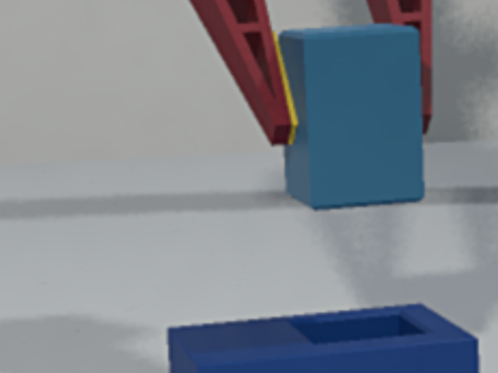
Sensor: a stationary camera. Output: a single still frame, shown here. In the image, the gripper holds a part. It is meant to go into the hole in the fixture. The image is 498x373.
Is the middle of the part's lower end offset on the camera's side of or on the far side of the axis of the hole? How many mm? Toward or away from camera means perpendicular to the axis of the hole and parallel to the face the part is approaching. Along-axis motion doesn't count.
Hard to tell from this view: probably between 7.0 mm to the camera's side and 5.0 mm to the far side. A closer look or another angle would help.

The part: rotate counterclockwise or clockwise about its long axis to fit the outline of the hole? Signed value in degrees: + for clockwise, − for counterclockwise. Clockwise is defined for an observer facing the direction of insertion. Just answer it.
0

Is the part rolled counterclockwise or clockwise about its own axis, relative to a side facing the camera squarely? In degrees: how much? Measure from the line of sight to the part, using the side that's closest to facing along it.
14 degrees counterclockwise
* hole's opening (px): x=358, y=326
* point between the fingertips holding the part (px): x=352, y=129
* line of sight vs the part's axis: 82 degrees
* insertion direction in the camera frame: [0.06, 0.98, 0.21]
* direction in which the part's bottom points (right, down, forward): [0.06, 0.97, 0.22]
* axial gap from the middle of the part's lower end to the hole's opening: 32.4 mm
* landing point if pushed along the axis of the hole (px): x=359, y=326
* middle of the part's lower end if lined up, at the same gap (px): x=353, y=199
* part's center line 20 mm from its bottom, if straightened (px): x=350, y=119
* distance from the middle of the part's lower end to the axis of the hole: 0.3 mm
